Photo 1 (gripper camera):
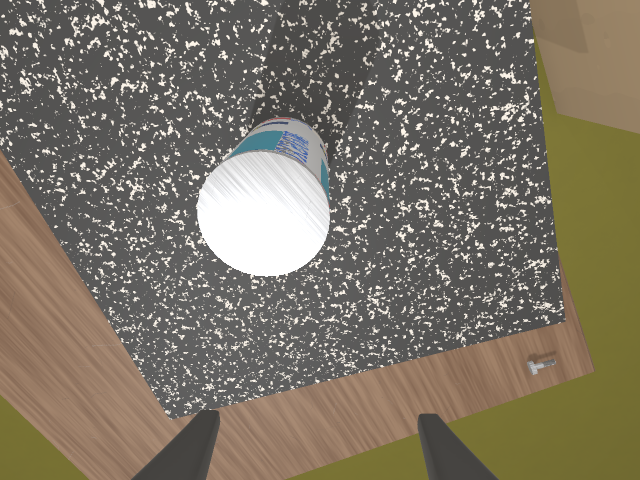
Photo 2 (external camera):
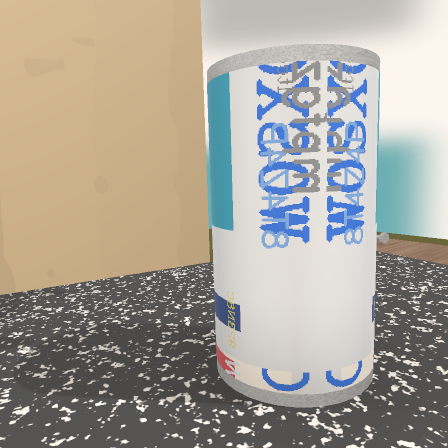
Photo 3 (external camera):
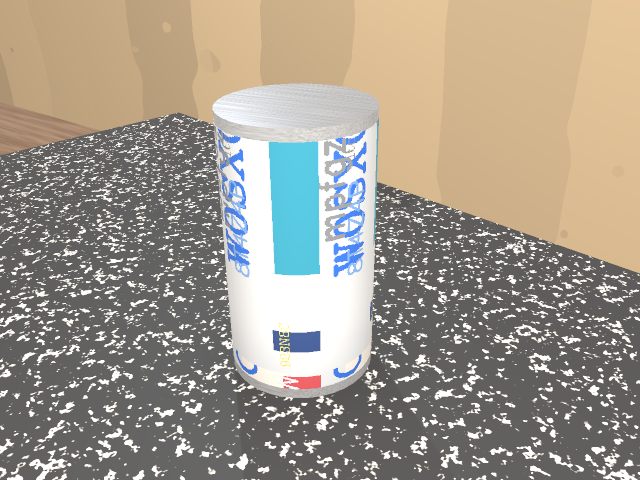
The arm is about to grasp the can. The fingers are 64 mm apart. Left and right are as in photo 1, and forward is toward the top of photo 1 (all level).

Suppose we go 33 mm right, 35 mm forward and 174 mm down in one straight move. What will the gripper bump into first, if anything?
The can
